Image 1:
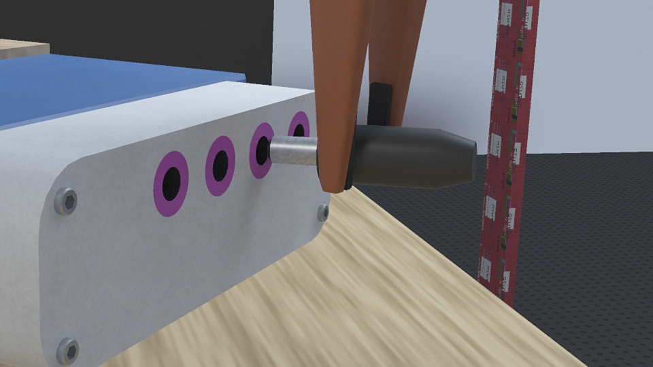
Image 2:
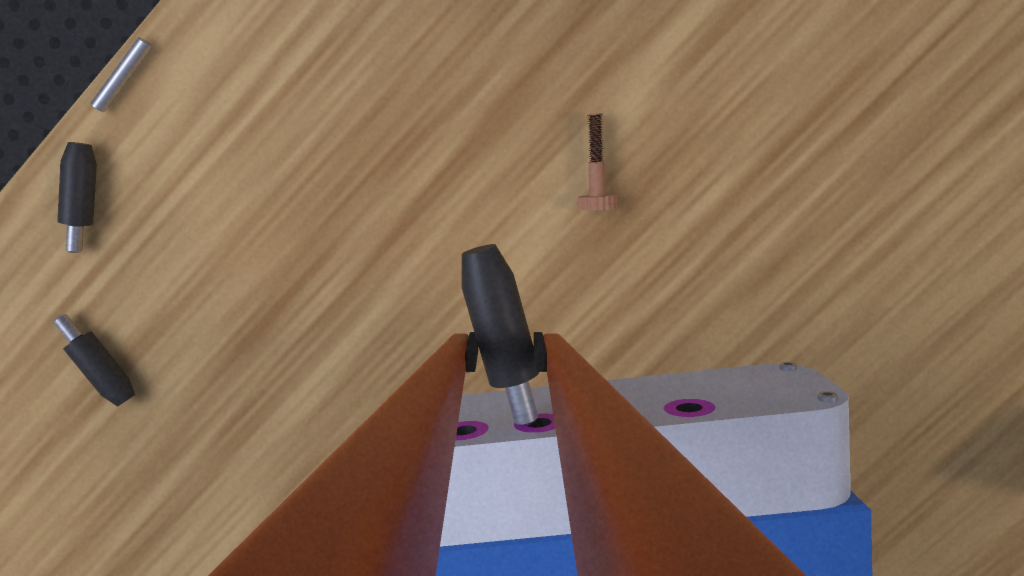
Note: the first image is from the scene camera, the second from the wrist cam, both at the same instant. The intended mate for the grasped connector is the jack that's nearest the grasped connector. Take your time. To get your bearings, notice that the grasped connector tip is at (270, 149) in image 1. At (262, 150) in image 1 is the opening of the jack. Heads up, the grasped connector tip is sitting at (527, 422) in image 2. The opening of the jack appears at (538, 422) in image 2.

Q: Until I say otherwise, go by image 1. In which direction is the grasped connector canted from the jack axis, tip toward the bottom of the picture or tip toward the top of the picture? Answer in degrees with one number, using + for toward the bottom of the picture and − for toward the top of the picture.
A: 4

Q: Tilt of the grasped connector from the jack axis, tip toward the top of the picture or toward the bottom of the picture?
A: Down

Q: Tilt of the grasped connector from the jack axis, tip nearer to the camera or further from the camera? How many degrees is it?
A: Nearer, 8 deg

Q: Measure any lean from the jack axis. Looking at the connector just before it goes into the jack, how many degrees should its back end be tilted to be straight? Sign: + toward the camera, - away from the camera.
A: +8°

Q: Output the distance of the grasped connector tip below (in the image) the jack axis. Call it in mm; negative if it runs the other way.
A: -1

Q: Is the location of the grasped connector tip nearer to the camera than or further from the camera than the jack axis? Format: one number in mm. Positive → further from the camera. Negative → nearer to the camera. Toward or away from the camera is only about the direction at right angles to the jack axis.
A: 2

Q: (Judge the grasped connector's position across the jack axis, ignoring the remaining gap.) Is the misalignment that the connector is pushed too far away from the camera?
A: Yes
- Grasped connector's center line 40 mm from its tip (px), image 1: (472, 161)
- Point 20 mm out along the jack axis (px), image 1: (357, 163)
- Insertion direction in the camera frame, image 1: [-0.92, -0.13, 0.38]
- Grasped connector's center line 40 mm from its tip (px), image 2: (479, 250)
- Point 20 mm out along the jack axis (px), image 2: (529, 336)
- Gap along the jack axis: 0 mm
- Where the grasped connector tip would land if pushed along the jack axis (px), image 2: (527, 424)
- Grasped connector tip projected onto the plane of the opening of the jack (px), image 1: (268, 148)
